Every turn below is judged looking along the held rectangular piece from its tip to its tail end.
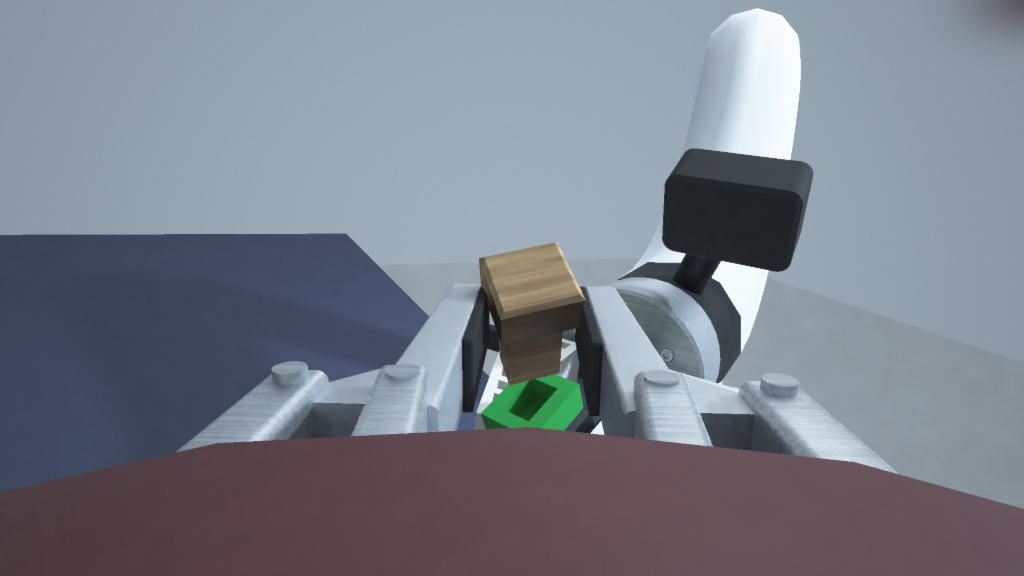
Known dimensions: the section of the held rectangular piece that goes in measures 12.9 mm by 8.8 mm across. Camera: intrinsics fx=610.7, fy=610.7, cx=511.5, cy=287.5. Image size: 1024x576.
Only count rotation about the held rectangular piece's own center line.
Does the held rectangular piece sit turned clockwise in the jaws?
yes
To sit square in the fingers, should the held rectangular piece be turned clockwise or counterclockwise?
counterclockwise
